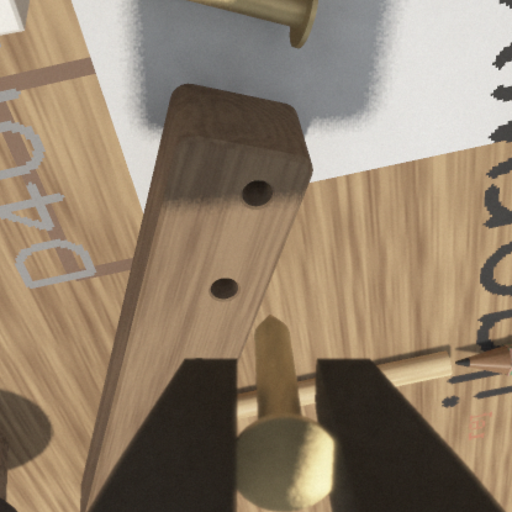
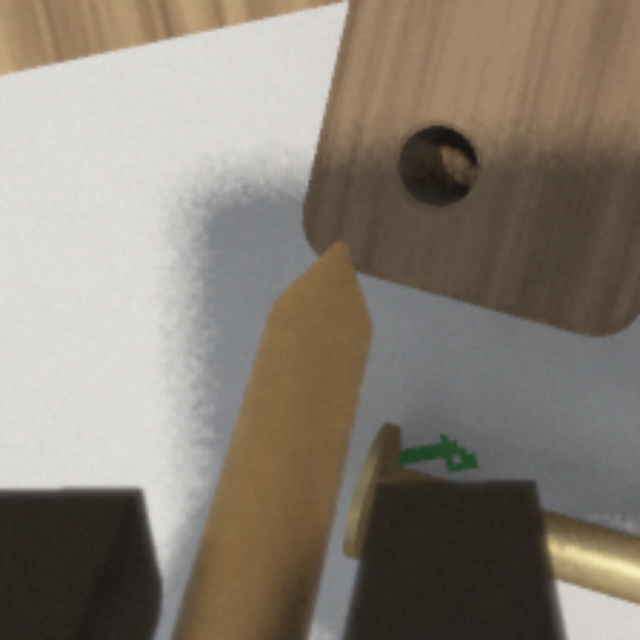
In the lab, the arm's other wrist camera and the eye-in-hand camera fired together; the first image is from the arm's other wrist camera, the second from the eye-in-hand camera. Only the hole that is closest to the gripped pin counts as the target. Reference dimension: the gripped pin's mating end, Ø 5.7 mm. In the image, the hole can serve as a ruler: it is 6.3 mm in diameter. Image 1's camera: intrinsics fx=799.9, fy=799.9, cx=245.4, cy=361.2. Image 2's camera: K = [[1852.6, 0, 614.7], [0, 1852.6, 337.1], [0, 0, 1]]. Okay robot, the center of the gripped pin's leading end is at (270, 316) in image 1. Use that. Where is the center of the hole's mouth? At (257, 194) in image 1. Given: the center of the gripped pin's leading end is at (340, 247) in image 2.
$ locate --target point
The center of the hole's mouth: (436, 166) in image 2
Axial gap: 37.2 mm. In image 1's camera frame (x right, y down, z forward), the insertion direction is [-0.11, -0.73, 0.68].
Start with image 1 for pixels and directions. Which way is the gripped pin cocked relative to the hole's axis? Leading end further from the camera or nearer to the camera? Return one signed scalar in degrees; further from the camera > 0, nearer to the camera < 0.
24
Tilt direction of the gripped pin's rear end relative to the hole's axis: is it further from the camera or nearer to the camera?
nearer
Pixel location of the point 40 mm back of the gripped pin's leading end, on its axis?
(281, 431)
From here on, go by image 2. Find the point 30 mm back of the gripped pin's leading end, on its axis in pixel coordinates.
(253, 588)
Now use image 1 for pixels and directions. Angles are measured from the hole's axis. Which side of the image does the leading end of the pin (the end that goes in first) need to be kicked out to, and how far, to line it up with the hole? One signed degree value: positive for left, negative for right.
2°
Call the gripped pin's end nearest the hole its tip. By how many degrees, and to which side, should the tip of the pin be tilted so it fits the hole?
2° to the left
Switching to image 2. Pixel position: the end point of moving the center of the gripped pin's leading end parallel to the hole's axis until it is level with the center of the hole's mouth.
(467, 189)
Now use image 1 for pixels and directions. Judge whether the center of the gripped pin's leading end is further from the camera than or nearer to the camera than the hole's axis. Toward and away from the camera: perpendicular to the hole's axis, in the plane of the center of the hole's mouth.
nearer
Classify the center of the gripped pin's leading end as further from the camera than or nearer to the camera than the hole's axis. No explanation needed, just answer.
nearer
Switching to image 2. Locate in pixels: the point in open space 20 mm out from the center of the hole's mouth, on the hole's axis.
(373, 190)
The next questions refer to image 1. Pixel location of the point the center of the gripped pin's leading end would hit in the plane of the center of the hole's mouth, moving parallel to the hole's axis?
(246, 188)
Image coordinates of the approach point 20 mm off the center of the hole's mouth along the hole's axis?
(270, 258)
